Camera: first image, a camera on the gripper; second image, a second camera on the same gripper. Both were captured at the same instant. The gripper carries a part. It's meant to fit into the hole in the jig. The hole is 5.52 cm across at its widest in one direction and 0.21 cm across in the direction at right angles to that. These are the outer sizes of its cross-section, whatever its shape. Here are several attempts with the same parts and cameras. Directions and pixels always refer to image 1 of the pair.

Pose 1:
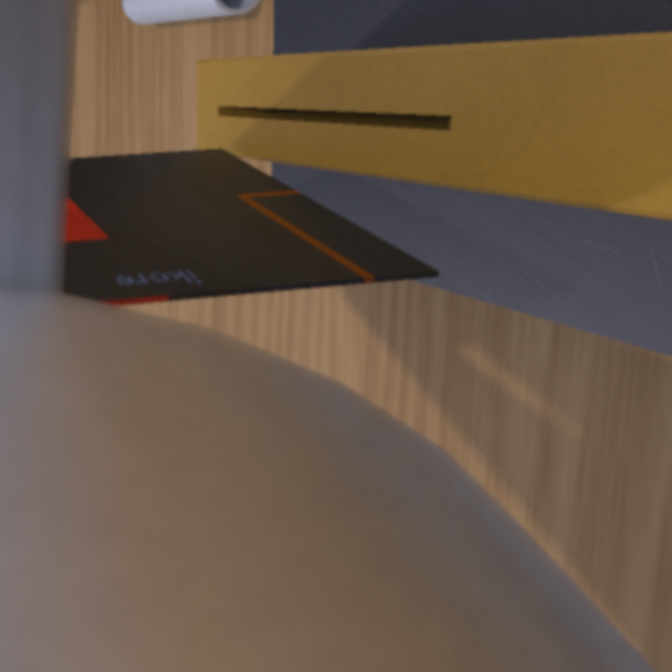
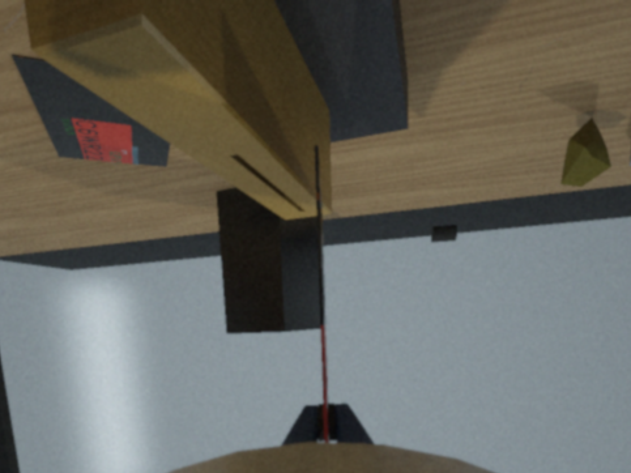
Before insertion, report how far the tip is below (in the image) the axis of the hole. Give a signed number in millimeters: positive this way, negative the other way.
14.1

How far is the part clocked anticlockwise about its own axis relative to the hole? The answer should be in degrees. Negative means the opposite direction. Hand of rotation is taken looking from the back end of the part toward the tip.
-14

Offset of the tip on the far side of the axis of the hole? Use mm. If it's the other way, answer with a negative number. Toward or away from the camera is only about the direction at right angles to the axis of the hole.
-0.1

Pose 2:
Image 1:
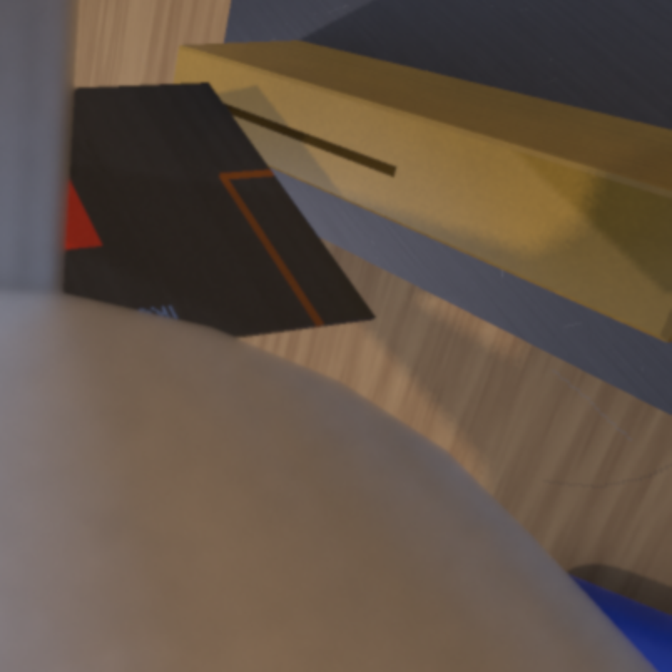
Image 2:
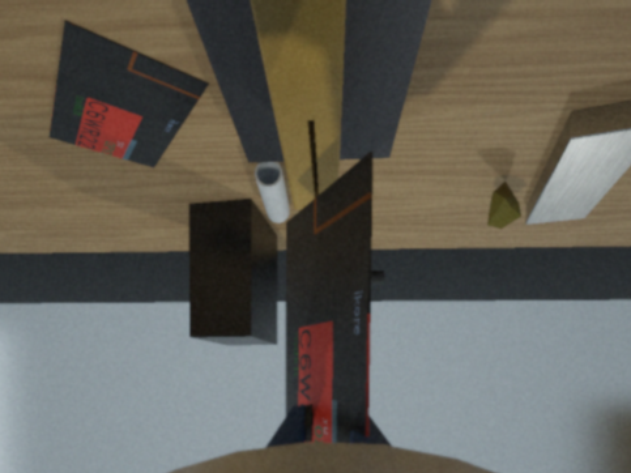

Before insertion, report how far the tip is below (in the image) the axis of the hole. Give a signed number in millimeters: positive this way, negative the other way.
11.1

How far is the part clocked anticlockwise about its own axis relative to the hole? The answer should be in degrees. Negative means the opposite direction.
-29

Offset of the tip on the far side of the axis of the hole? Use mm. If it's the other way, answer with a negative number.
-20.1

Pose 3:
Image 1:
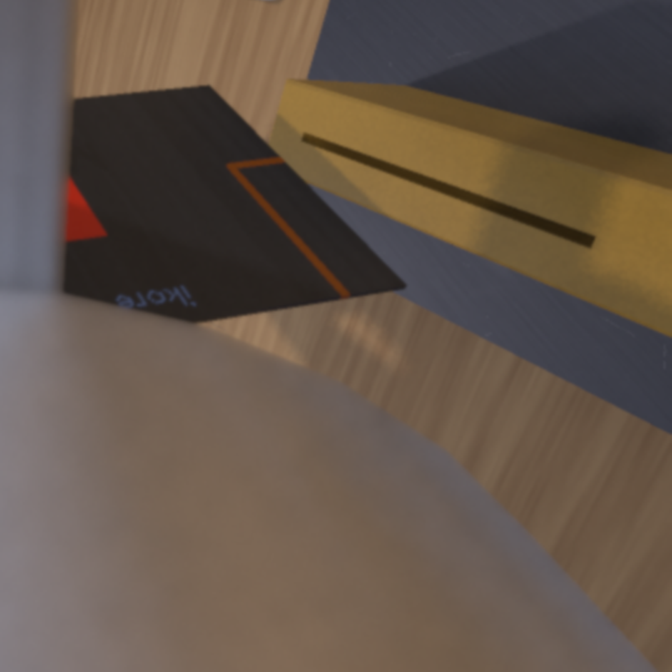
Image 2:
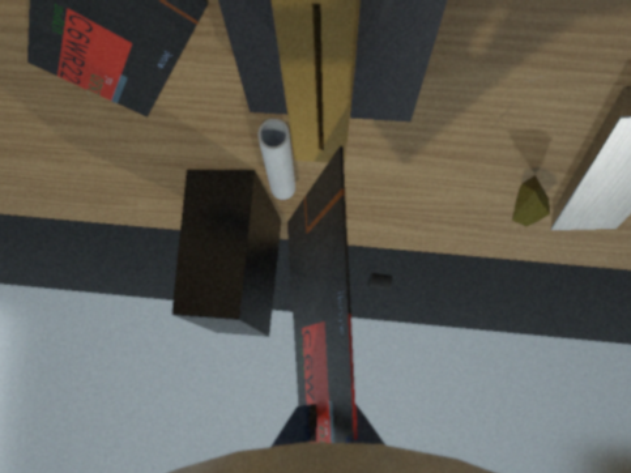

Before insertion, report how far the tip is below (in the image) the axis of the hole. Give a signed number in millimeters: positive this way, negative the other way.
-1.3

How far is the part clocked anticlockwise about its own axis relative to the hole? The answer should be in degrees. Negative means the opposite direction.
-19

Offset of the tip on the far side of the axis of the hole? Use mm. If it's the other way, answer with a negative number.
2.9

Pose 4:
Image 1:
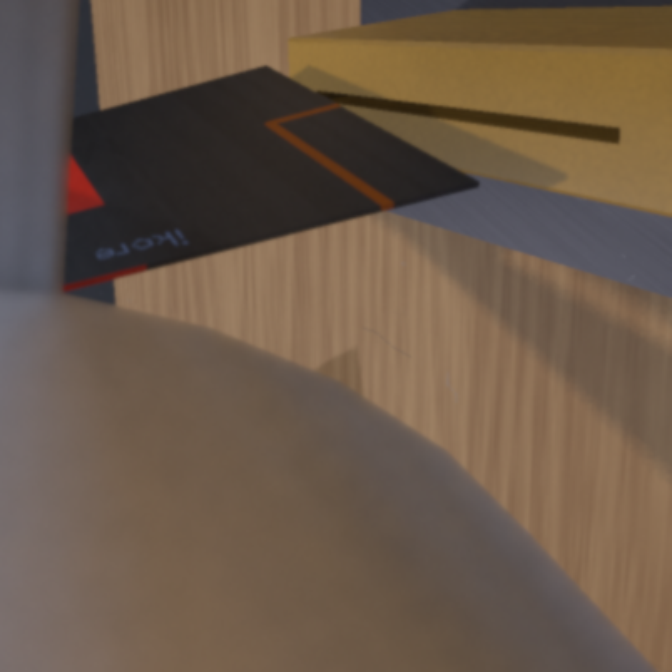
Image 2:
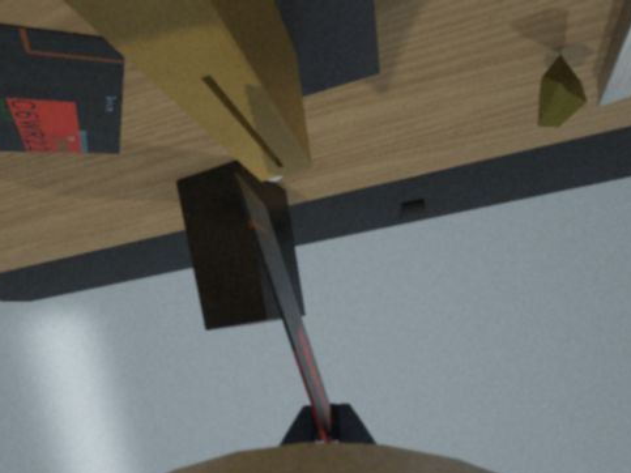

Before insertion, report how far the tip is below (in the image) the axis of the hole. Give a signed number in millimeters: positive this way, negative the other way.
-1.9

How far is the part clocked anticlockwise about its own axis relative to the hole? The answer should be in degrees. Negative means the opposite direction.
-10

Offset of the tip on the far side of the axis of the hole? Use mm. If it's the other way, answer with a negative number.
-2.2

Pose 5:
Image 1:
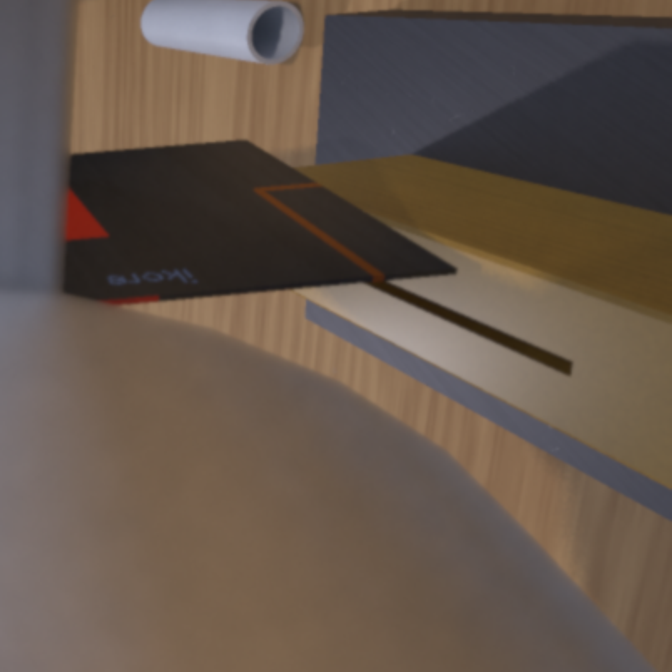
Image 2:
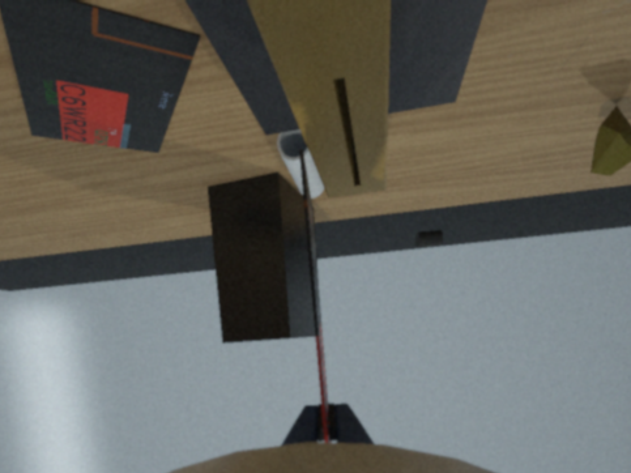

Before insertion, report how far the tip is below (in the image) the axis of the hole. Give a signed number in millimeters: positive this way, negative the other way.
-15.8

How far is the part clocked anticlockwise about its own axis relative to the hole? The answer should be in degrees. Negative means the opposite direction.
-7

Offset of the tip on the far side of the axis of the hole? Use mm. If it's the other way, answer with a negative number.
4.2

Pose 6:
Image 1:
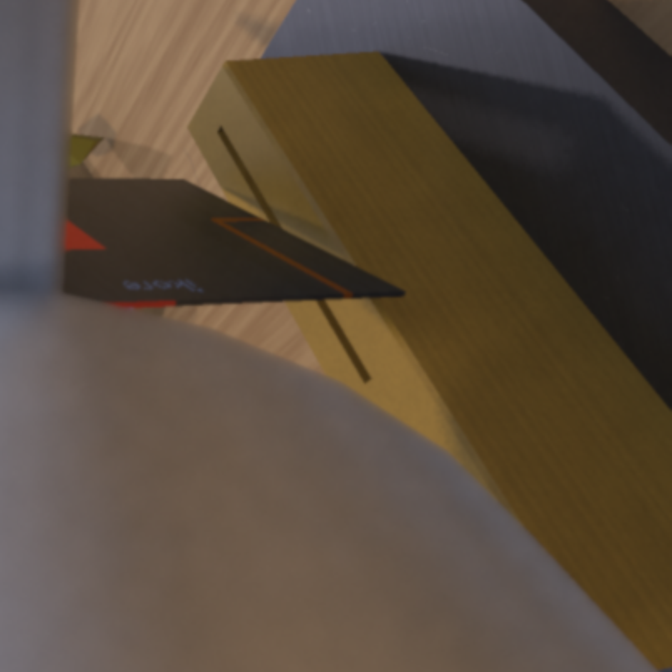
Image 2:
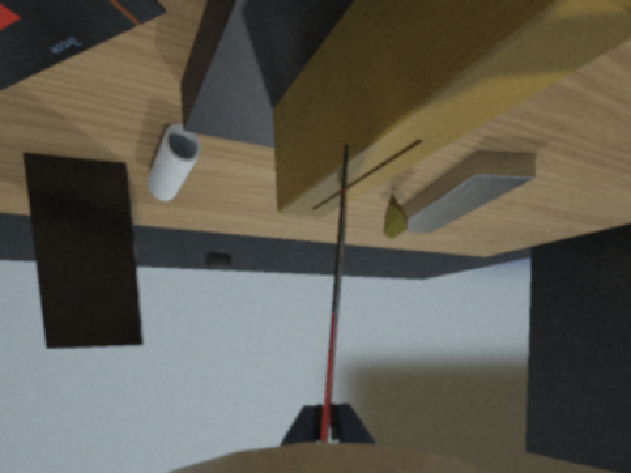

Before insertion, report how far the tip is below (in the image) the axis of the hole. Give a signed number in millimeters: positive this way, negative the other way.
-2.5

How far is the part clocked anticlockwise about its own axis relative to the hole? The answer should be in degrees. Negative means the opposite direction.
33

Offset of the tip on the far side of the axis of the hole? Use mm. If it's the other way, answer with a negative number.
-2.6
